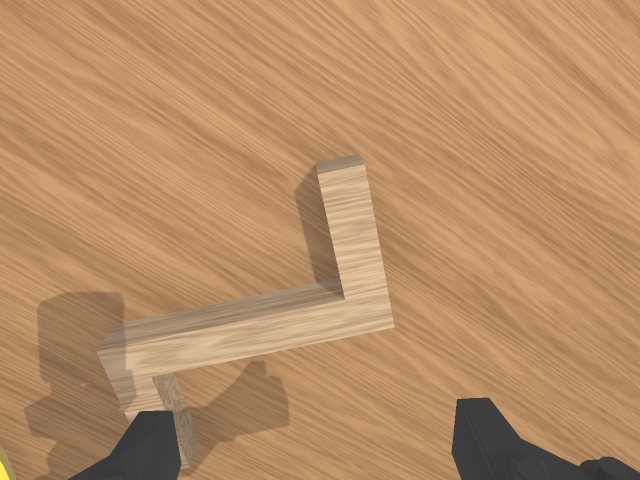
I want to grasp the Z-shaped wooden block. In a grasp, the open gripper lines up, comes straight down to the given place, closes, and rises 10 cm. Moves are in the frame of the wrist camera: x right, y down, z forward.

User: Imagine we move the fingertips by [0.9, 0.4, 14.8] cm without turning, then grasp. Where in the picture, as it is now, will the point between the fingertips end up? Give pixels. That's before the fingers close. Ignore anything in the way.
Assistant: [335, 327]

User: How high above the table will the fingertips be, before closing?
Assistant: 0.5 cm

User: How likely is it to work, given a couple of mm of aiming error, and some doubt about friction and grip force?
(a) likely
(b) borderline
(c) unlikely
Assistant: c

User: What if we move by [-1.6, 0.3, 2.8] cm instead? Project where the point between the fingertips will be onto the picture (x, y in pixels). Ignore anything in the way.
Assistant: [262, 403]

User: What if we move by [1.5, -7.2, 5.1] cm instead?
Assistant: [362, 158]

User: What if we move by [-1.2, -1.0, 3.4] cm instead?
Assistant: [278, 352]
